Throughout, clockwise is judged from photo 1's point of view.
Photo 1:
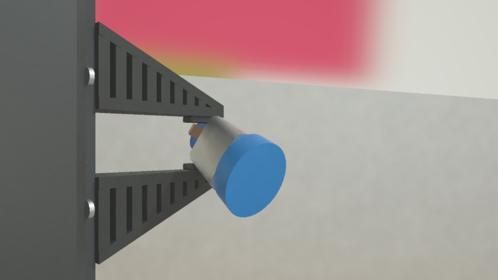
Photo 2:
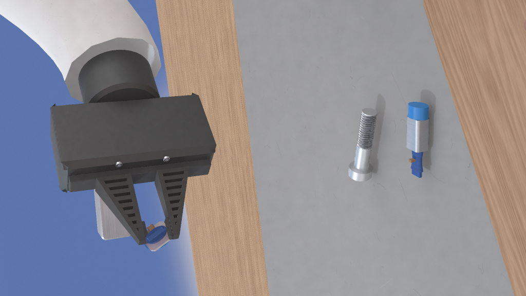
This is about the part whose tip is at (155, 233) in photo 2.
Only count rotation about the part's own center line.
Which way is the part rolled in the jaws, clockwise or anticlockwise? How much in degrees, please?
Clockwise, 27 deg
